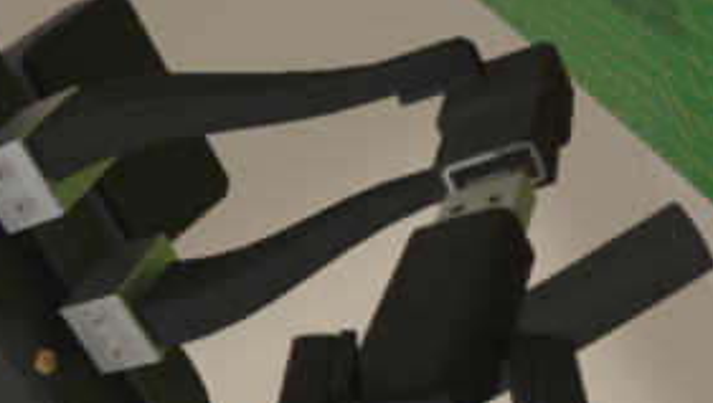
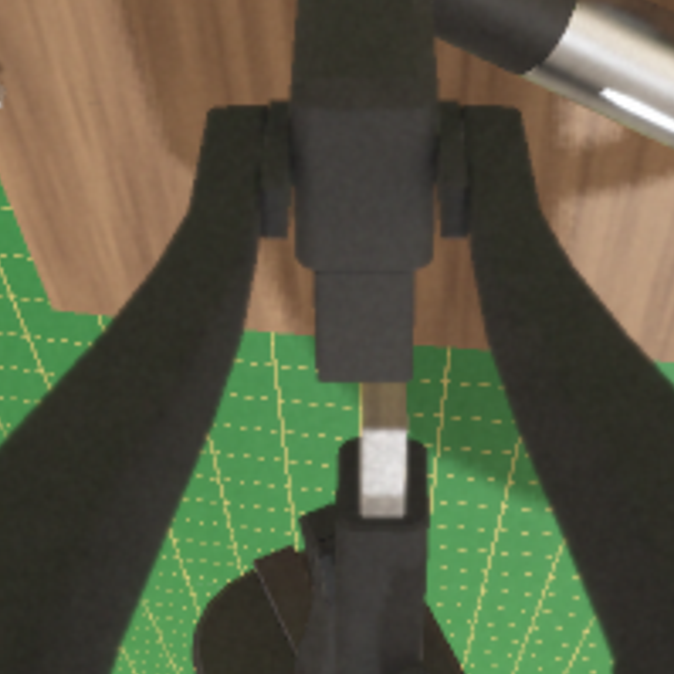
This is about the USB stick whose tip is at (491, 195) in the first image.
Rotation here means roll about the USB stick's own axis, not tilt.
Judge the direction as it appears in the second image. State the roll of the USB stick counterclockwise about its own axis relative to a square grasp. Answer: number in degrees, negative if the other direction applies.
-25.8
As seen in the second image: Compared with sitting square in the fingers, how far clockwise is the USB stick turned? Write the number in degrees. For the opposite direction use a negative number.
25.8
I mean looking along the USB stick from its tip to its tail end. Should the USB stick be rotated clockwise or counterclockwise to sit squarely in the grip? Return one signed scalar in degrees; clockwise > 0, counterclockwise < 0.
-25.8
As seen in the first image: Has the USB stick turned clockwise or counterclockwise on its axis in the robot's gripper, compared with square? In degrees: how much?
25.8 degrees counterclockwise
